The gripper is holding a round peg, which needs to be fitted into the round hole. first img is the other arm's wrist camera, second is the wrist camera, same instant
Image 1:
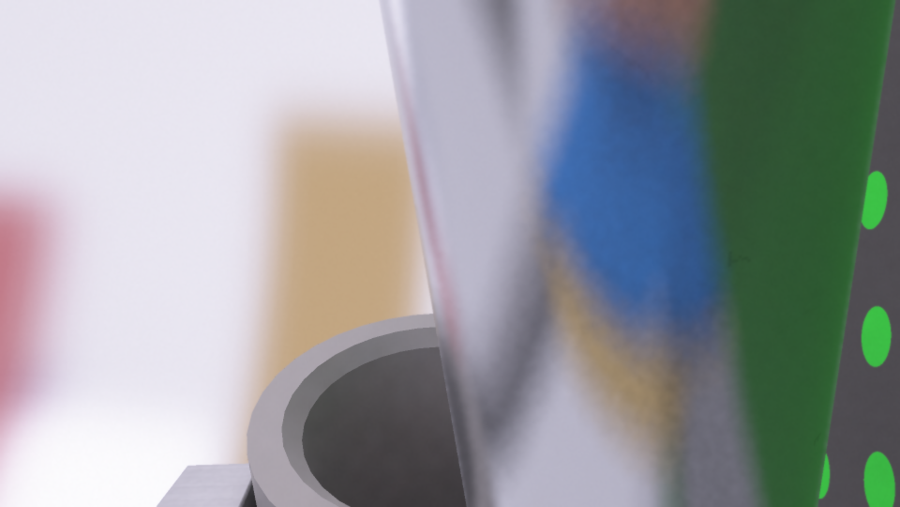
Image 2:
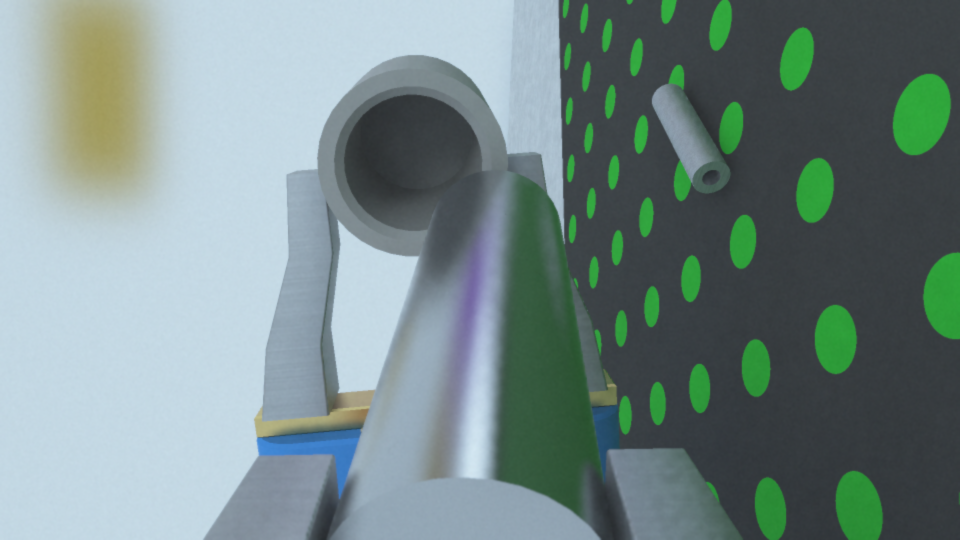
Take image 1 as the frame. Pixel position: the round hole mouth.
[439, 406]
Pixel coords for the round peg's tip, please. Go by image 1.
[629, 475]
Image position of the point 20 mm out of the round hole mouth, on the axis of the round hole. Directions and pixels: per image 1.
[433, 248]
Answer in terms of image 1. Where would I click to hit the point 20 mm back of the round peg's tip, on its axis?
[625, 289]
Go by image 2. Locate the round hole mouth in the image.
[413, 166]
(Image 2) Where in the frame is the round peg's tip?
[495, 233]
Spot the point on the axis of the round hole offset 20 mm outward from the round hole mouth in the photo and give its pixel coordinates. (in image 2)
[411, 186]
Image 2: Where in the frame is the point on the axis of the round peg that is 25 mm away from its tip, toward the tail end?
[492, 276]
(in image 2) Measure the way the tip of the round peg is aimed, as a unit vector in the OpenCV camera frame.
[0.05, -0.39, 0.92]
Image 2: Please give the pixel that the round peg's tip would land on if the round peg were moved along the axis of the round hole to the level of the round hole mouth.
[494, 228]
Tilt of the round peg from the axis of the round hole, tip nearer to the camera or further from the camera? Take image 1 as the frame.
Further
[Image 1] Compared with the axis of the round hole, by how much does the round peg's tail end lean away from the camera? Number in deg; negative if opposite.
-3
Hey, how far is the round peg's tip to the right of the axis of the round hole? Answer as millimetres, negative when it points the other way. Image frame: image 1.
19.4
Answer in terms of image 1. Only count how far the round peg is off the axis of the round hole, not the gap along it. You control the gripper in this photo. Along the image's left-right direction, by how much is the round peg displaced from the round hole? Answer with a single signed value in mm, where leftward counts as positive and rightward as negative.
-19.4 mm
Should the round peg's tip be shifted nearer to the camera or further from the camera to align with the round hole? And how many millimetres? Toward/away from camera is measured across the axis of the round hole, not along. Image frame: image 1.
14.0 mm further
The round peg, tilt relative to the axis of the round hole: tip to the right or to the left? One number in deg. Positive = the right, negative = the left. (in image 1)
6
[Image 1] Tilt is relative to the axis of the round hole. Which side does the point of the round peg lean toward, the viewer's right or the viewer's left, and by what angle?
The viewer's right, 6°
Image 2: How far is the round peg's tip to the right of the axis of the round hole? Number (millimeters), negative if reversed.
18.6
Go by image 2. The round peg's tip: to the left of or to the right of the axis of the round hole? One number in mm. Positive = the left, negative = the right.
-18.6
